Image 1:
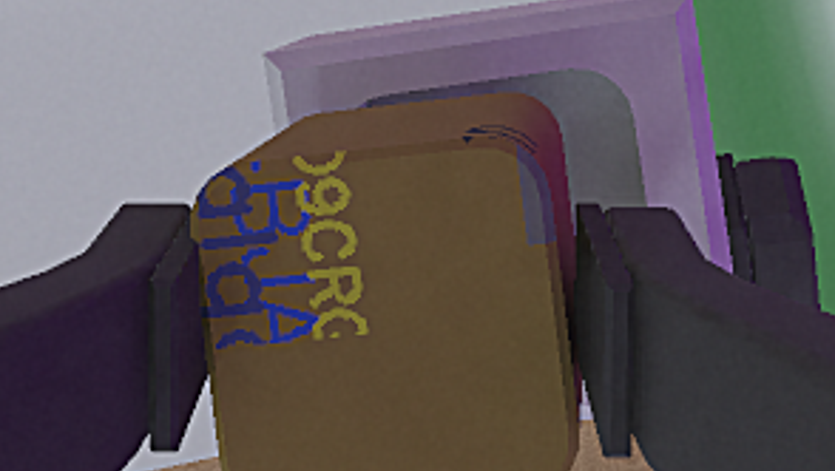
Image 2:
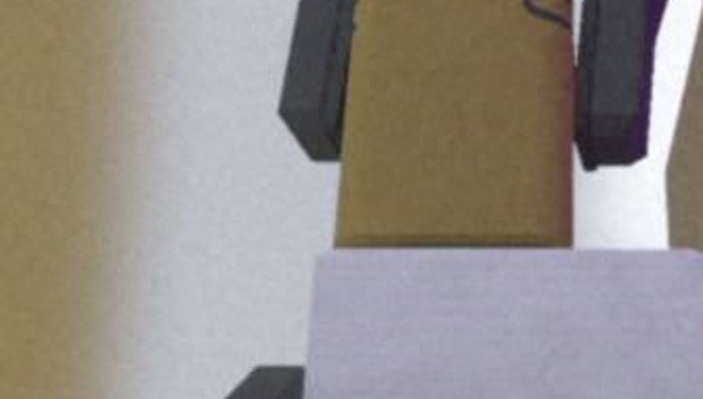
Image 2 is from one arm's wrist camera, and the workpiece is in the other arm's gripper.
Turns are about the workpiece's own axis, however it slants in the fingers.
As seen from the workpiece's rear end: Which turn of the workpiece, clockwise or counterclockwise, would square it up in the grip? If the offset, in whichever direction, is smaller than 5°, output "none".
Clockwise
